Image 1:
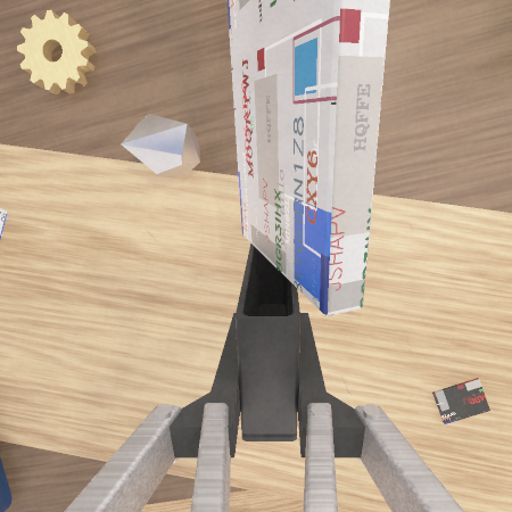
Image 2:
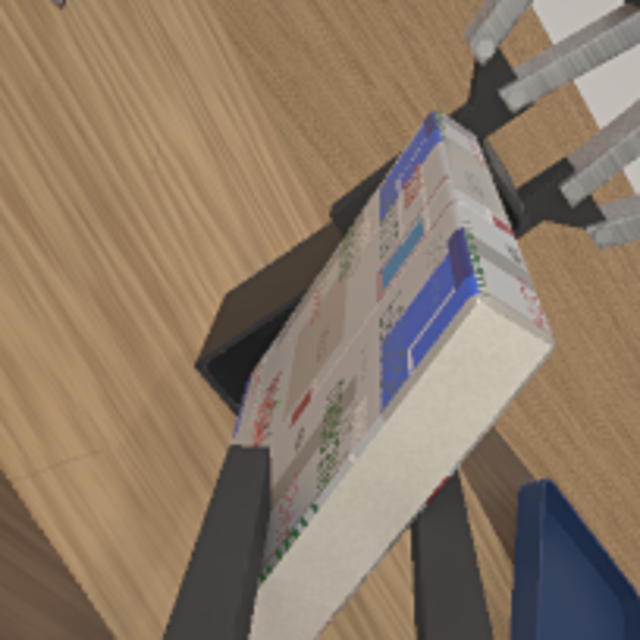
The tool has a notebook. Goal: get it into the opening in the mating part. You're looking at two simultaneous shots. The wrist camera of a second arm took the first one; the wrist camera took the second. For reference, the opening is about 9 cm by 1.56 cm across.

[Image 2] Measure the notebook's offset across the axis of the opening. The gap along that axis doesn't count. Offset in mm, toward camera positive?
8.3 mm

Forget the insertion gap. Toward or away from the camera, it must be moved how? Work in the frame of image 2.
Away from the camera

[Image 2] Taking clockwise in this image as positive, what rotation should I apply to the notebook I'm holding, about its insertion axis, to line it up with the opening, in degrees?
+21°

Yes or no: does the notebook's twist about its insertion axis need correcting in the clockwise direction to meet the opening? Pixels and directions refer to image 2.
Yes

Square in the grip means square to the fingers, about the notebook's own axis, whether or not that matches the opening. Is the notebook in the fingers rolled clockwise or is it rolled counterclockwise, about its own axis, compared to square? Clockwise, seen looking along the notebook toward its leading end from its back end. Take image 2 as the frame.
Clockwise

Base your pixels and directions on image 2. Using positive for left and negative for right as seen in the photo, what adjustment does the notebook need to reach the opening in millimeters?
-1.2 mm

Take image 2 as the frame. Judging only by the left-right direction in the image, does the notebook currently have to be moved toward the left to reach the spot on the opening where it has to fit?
No
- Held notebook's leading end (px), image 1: (287, 263)
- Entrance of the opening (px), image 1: (270, 260)
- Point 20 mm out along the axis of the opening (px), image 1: (270, 213)
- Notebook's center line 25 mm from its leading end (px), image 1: (287, 201)
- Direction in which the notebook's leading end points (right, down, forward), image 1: [0.02, 0.91, 0.41]
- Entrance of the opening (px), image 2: (356, 299)
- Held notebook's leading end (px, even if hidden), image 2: (354, 269)
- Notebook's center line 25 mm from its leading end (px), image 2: (352, 308)
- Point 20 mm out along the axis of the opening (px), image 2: (353, 330)
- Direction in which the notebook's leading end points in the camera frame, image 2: [0.02, -0.43, 0.90]
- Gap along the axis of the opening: 0.5 mm
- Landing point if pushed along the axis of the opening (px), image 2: (355, 268)
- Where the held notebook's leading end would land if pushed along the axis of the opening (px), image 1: (287, 264)

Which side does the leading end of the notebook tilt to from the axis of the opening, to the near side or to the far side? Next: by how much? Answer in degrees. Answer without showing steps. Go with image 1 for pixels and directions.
0°
